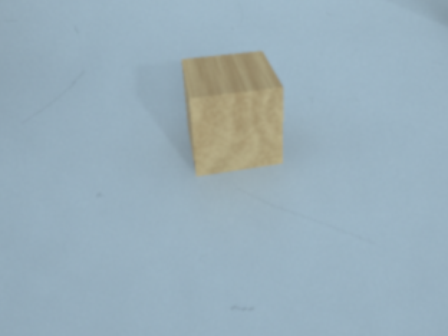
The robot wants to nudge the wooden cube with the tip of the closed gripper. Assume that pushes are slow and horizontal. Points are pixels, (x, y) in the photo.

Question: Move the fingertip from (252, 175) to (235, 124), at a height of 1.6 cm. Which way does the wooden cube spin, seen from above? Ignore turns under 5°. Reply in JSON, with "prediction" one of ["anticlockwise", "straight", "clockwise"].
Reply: {"prediction": "straight"}
